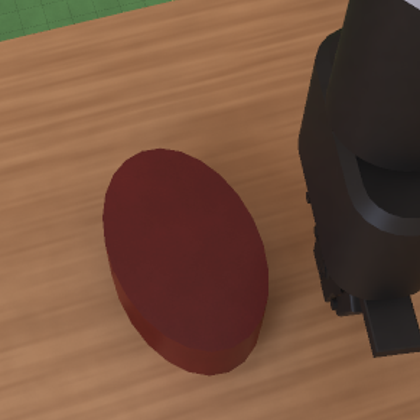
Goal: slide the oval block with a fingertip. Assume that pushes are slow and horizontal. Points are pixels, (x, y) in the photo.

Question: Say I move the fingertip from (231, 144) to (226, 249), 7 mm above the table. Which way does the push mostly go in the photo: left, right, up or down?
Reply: down

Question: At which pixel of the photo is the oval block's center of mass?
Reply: (184, 259)

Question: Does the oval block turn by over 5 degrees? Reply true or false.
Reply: true
